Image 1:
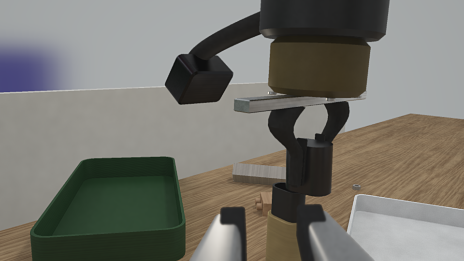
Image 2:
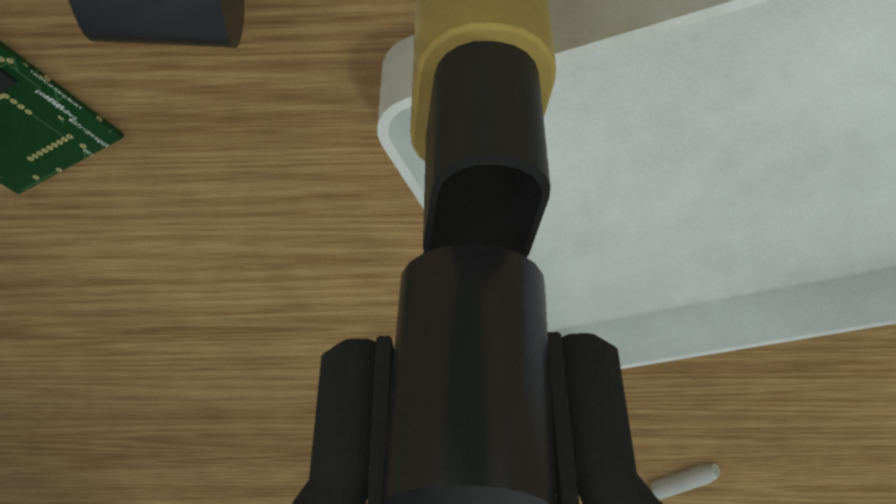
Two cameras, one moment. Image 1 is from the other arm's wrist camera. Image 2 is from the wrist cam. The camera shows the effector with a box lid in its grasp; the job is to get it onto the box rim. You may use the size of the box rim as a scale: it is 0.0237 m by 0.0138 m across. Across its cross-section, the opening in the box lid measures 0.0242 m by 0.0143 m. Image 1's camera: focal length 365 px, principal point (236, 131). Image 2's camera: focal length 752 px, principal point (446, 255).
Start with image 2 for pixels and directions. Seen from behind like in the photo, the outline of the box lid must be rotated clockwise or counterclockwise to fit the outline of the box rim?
clockwise

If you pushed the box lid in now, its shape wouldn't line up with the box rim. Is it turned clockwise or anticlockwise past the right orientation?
It's turned anticlockwise past it.

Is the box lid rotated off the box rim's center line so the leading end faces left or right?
Right

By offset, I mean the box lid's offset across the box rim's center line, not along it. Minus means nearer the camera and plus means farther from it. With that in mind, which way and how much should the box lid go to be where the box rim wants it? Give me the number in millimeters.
-14.7 mm

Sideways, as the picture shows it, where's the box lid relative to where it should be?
Too far left

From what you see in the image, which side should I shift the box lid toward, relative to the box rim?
The right

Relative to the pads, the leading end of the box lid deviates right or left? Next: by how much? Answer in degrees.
2° right

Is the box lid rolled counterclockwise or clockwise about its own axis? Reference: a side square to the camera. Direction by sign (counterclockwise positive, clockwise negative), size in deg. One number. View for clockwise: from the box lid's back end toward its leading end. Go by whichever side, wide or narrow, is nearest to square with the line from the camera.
1

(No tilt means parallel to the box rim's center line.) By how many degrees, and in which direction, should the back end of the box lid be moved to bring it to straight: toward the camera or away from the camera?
2°, away from the camera

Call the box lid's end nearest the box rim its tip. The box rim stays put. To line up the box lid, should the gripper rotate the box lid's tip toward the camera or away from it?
Rotate the tip 2° toward the camera.
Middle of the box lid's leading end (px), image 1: (308, 189)
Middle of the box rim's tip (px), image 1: (288, 187)
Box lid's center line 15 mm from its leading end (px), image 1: (308, 166)
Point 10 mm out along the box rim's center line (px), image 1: (289, 172)
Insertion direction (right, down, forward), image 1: [-0.03, 0.98, 0.19]
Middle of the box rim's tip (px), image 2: (483, 222)
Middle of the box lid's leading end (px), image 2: (472, 308)
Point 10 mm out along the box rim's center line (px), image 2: (485, 291)
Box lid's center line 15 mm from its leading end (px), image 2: (470, 409)
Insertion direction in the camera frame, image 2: [0.00, -0.81, 0.58]
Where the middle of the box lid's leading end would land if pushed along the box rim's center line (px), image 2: (472, 288)
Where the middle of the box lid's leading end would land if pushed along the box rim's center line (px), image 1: (307, 194)
